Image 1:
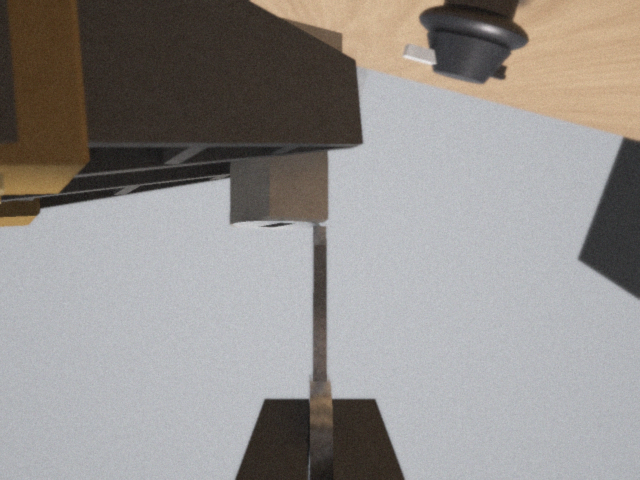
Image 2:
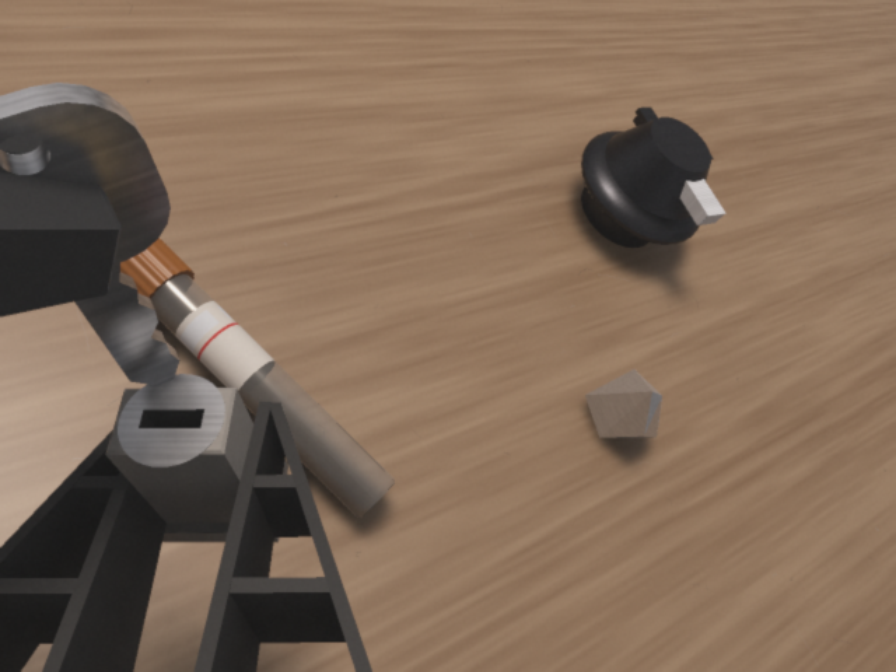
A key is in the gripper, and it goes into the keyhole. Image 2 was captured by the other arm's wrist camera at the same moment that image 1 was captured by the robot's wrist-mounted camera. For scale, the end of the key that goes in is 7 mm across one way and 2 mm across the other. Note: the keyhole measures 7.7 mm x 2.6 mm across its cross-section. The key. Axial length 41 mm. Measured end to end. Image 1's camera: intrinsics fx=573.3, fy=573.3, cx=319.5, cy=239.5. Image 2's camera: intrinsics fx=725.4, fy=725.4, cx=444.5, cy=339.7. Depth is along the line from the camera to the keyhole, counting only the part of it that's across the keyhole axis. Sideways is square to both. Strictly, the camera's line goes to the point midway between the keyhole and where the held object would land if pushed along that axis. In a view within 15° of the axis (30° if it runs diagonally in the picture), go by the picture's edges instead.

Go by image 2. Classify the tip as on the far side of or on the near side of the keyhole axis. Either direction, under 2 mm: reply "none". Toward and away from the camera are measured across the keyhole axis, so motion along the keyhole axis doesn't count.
Far side
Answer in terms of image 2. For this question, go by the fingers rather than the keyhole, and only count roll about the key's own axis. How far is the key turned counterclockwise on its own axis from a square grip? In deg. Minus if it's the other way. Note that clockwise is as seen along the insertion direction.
-1.7
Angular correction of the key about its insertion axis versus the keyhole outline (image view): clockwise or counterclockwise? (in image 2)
clockwise
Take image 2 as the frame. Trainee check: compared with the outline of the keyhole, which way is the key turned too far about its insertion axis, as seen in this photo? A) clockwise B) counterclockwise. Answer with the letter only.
B
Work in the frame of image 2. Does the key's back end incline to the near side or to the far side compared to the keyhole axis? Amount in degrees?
0.0°
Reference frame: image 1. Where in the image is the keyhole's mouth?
[276, 224]
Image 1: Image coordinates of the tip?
[319, 226]
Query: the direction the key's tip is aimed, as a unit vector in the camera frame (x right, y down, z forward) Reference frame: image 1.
[0.00, -1.00, 0.07]
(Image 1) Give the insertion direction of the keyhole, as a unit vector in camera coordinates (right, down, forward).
[0.00, -1.00, 0.07]
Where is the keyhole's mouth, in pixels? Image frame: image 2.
[171, 418]
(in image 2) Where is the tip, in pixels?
[163, 376]
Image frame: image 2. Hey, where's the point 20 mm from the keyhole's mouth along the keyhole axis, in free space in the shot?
[109, 324]
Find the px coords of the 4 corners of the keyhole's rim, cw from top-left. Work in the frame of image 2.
[143, 409], [204, 409], [200, 428], [138, 428]
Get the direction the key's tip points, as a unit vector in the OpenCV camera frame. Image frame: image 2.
[0.00, 0.57, 0.82]
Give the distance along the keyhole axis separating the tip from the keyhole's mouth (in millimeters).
0 mm
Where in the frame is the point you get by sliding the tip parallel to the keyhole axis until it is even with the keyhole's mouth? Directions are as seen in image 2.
[163, 377]
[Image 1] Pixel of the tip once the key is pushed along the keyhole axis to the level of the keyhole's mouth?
[319, 225]
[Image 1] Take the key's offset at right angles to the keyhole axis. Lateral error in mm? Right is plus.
6 mm
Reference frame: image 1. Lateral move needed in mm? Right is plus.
-6 mm
